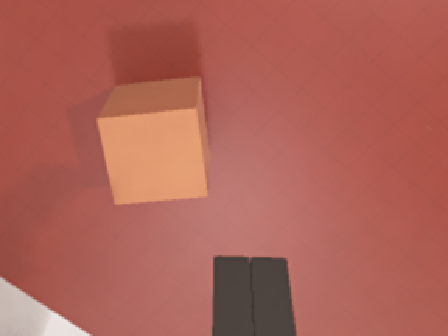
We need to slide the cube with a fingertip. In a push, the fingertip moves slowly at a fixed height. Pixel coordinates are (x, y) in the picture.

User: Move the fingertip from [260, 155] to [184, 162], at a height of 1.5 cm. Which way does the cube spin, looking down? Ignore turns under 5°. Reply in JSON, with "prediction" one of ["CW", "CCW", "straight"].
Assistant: {"prediction": "CW"}
